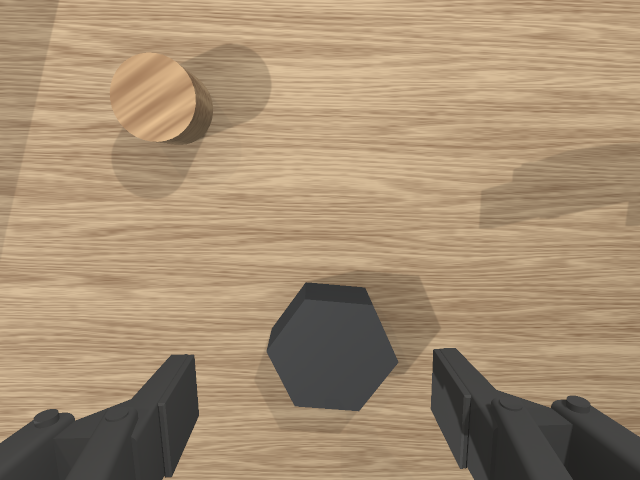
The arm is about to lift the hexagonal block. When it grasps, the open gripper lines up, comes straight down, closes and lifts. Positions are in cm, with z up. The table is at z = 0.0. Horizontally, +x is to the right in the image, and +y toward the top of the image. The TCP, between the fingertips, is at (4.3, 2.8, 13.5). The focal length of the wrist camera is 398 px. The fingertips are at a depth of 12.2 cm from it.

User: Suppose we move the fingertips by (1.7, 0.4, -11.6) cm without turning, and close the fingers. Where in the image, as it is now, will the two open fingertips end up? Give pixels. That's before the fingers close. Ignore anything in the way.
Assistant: (279, 271) and (401, 269)

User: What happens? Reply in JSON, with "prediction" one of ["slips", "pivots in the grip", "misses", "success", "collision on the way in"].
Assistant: {"prediction": "misses"}

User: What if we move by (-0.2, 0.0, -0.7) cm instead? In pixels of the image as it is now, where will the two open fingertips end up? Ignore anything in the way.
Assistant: (197, 372) and (418, 367)

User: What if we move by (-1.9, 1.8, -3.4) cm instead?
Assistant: (169, 293) and (358, 289)

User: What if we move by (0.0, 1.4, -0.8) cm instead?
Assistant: (202, 330) and (426, 325)

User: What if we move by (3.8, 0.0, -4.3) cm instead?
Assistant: (318, 327) and (490, 323)

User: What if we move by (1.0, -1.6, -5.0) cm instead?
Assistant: (255, 354) and (419, 350)

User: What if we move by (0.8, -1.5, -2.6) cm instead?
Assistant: (240, 384) and (429, 379)

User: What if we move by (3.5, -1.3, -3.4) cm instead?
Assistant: (310, 367) and (489, 363)

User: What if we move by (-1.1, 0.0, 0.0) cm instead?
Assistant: (160, 385) and (395, 379)
